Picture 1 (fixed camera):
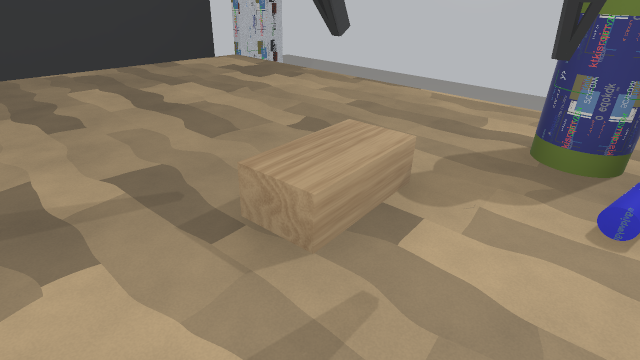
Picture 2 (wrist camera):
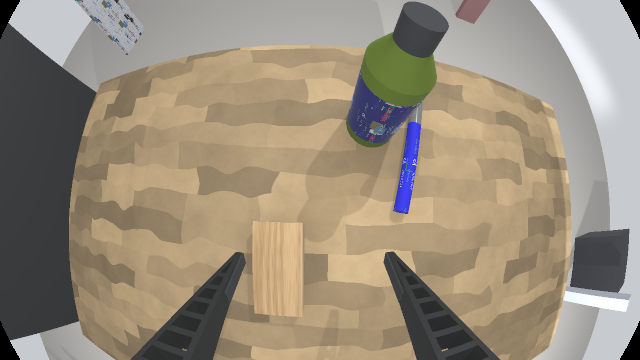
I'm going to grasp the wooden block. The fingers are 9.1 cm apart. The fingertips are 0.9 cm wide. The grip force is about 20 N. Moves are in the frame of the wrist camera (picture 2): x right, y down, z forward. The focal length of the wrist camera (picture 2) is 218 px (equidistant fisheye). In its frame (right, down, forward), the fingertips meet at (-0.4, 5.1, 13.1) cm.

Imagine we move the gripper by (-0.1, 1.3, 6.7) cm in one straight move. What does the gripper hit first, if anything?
The wooden block
